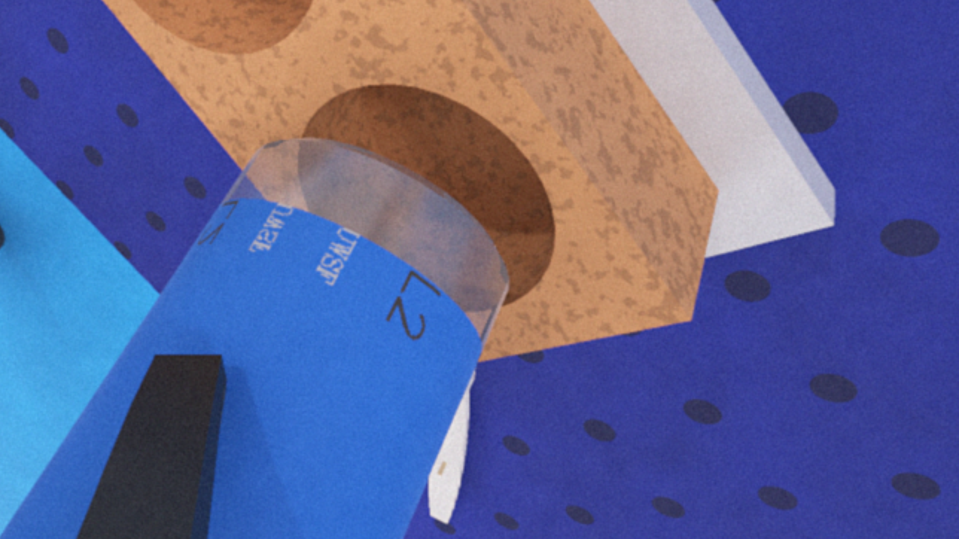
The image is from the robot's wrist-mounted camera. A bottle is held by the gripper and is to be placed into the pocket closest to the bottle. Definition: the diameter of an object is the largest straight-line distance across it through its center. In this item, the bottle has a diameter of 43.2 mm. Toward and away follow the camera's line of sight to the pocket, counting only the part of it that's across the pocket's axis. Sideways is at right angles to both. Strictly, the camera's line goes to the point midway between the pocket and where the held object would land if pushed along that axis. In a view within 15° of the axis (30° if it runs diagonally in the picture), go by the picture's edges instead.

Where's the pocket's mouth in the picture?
(416, 206)
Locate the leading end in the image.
(378, 220)
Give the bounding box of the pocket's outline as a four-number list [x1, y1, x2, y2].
[298, 84, 555, 311]
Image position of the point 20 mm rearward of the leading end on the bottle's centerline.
(316, 334)
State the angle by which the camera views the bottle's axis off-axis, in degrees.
66°
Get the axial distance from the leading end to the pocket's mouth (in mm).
8.4 mm
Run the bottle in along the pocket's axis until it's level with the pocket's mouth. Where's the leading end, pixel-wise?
(401, 190)
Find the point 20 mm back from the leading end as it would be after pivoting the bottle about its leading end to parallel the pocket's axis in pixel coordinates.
(313, 309)
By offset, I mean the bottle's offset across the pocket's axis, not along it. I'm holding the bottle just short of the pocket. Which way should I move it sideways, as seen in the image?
Right.
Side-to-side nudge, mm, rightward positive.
3.5 mm
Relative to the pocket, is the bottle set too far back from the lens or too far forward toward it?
Too far forward toward the lens, 1.2 mm.
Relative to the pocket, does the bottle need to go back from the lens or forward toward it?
Back from the lens, 1.2 mm.
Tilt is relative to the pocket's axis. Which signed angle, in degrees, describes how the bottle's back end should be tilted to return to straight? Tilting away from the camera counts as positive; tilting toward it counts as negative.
-19°
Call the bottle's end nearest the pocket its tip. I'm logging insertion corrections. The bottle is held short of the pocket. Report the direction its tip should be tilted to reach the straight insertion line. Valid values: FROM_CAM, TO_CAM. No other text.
FROM_CAM
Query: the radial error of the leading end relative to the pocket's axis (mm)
3.7 mm
